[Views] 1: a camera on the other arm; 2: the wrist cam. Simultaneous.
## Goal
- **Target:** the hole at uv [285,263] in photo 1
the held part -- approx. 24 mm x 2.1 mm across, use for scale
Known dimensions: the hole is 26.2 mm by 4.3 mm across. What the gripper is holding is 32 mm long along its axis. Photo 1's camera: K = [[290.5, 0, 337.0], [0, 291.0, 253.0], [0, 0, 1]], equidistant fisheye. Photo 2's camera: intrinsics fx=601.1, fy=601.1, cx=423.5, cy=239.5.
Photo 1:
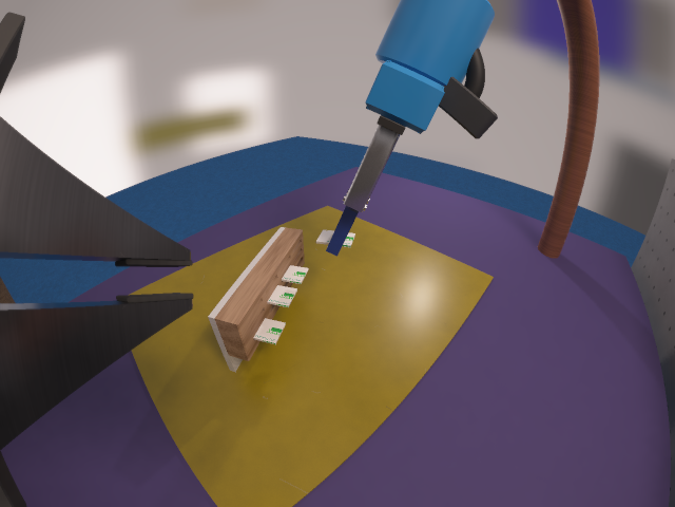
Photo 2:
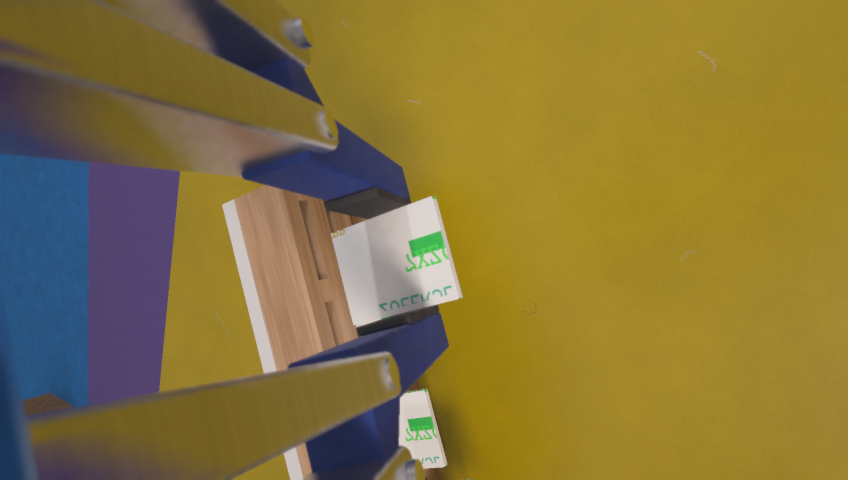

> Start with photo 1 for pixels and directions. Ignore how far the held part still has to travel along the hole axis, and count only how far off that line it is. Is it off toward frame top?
Yes
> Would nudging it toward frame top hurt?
Yes
